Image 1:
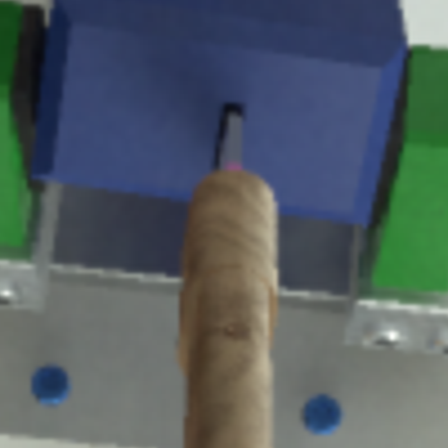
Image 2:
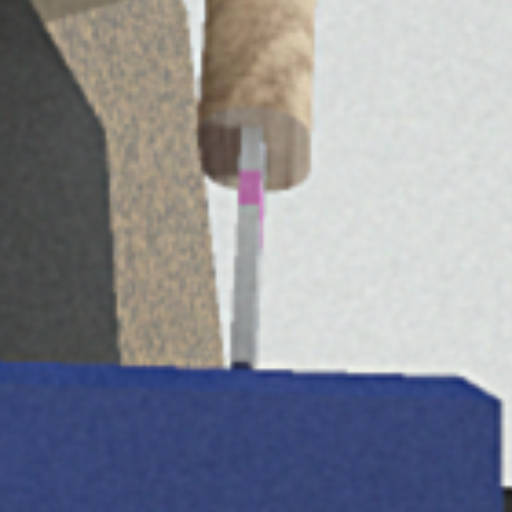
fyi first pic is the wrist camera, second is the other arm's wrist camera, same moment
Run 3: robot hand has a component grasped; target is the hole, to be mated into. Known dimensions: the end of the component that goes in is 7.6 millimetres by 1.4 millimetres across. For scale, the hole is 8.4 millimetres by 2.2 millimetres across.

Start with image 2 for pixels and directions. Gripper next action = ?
It's lined up and straight, so push it straight in.
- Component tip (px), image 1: (228, 147)
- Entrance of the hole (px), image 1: (228, 141)
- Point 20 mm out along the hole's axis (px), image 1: (226, 240)
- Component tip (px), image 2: (242, 381)
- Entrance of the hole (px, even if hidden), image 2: (240, 400)
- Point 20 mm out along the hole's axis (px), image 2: (254, 126)
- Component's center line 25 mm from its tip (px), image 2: (259, 48)
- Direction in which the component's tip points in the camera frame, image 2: [-0.06, 0.94, -0.32]
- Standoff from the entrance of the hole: 1 mm
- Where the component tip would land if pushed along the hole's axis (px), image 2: (241, 400)
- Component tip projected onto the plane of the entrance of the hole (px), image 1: (228, 141)
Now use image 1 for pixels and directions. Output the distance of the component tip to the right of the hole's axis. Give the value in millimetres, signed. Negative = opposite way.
0
